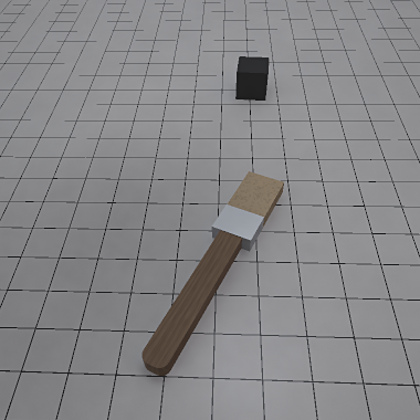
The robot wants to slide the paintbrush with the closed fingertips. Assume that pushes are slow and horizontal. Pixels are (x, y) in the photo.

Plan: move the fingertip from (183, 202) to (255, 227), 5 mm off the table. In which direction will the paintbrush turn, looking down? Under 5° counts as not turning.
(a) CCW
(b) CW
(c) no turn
b

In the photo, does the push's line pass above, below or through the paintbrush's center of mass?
Above it

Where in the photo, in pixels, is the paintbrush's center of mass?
(225, 247)

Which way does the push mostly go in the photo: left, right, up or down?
right
